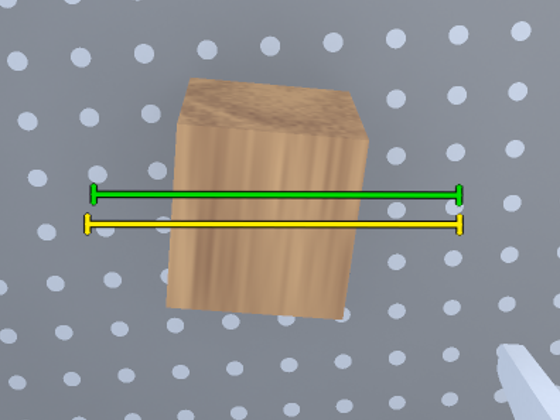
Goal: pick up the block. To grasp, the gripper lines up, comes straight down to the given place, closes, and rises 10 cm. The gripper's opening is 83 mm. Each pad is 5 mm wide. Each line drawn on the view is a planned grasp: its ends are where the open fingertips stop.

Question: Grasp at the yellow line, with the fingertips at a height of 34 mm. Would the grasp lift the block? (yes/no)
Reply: yes
